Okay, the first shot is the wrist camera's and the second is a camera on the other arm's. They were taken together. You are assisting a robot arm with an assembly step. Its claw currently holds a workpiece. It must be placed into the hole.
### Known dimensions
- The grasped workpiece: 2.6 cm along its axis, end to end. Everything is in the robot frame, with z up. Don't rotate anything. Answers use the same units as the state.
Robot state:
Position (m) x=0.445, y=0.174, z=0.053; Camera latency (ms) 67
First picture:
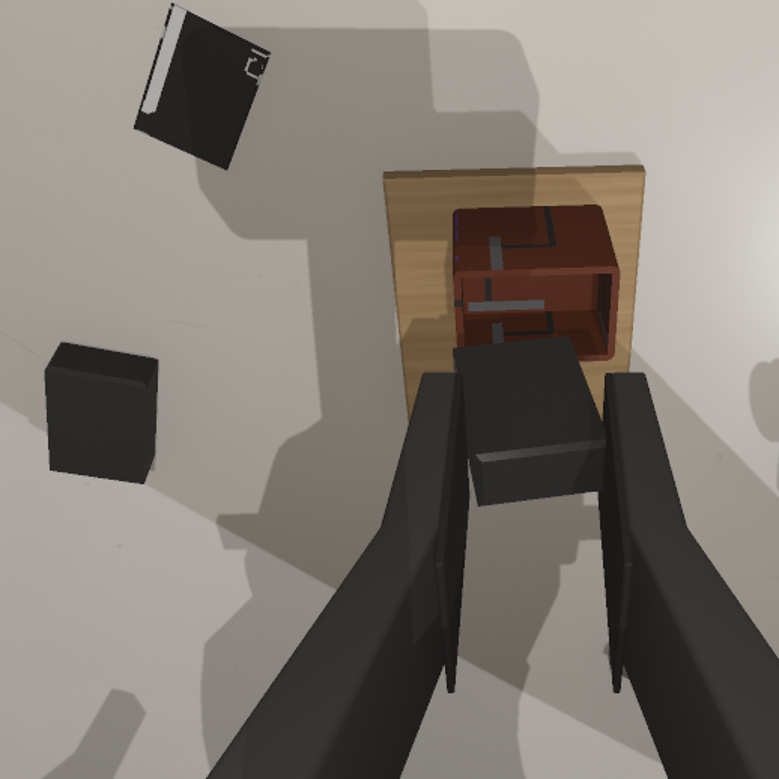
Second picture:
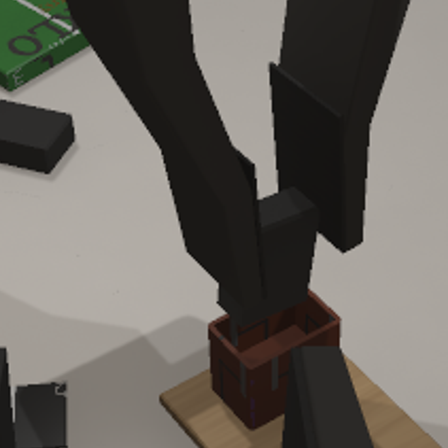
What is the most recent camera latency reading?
67 ms
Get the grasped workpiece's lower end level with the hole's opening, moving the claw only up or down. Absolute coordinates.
x=0.445, y=0.174, z=0.043
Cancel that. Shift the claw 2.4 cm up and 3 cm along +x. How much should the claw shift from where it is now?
x=0.030, y=0.000, z=0.024
